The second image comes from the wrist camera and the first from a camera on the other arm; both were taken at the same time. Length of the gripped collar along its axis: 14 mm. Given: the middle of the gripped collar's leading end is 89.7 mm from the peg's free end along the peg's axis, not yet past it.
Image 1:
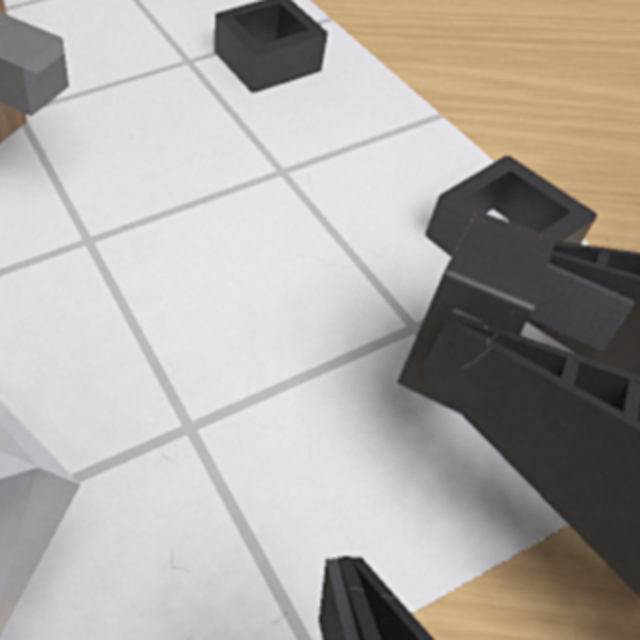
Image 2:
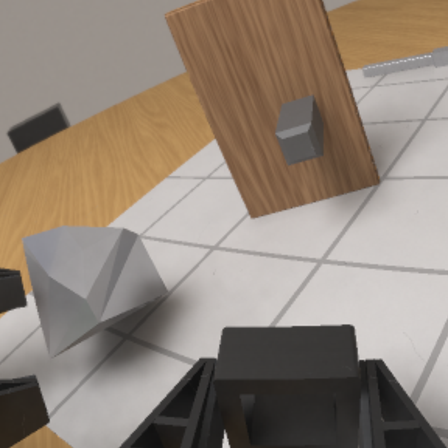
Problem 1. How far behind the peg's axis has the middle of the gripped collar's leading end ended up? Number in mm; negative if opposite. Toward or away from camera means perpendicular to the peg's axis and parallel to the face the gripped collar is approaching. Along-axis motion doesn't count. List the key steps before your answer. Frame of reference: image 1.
Image 1: leading end at (437, 295), peg at (54, 80)
Image 2: leading end at (291, 369), peg at (299, 147)
Let g be the gap along the axis, d the offset away from image 1's camera, and s the offset downward in image 1
s ≈ 7.1 mm
In image 1 it looks 77.1 mm out along the axis: 0.82 g + 0.58 d - 0.01 s = 77.1
In image 2 it looks 3.7 mm across the axis (right is positive): 0.92 d - 0.38 s = 3.7
Solving: g = 89.2 mm, d = 7.0 mm
=> 7.0

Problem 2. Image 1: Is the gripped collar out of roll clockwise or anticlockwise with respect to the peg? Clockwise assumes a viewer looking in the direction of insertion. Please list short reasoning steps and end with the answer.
Across its leading end, its midline runs from (414, 348) to (462, 236)
Matched to the peg, that would run from (420, 335) to (455, 248)
So it's rolled about 17° clockwise
=> clockwise
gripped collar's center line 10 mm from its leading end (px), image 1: (493, 319)
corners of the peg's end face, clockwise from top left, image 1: (37, 73), (65, 52), (69, 86), (43, 108)
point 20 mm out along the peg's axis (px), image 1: (127, 112)
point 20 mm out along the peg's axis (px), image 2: (295, 173)
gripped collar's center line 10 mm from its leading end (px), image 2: (290, 406)
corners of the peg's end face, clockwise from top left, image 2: (281, 139), (307, 131), (315, 154), (290, 162)
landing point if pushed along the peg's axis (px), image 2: (306, 171)
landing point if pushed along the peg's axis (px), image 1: (57, 116)

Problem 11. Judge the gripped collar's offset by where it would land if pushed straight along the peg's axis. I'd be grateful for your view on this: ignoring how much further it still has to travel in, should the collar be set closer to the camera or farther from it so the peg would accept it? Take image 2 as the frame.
closer

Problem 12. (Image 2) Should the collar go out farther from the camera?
No
